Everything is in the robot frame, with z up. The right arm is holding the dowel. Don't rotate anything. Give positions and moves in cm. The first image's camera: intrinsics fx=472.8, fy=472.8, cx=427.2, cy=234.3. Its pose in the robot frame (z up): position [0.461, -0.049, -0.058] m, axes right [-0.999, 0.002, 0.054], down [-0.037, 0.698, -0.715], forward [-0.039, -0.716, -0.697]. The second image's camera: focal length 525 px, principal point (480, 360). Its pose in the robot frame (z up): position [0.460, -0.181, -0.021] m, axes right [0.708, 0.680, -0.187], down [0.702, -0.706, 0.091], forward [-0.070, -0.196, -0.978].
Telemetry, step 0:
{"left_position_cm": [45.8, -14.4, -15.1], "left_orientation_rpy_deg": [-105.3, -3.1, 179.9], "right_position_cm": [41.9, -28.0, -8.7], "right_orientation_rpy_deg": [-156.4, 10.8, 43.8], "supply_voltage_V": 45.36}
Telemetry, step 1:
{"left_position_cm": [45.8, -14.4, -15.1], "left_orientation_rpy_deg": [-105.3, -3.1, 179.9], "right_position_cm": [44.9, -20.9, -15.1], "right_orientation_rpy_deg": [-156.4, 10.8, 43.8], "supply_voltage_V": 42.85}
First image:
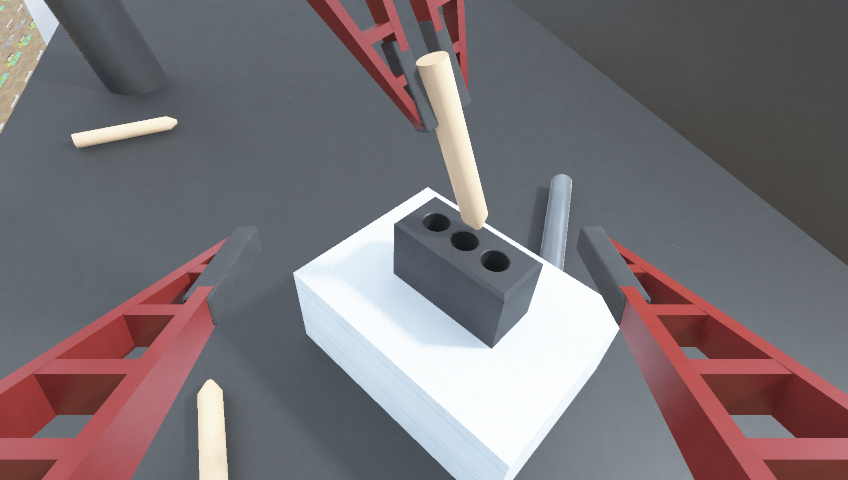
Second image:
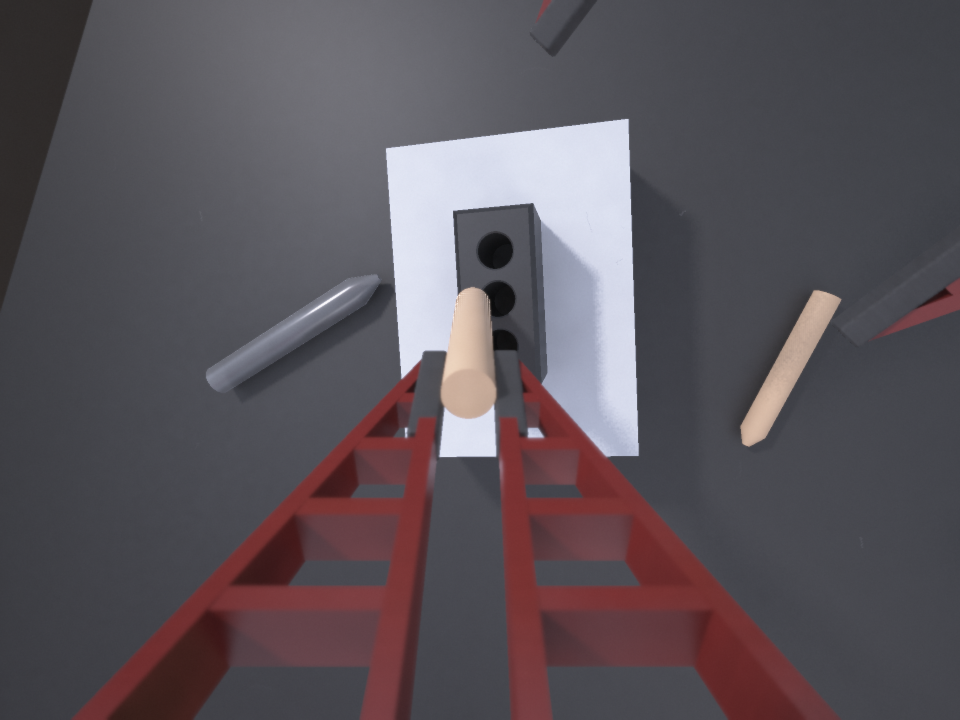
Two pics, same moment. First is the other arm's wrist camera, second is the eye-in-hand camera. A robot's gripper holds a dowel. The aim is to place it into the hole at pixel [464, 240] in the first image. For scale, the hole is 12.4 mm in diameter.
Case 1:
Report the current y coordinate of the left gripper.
-14.4 cm
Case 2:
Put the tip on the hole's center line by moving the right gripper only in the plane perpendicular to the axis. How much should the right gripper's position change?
[0.6, 0.6, 0.0]
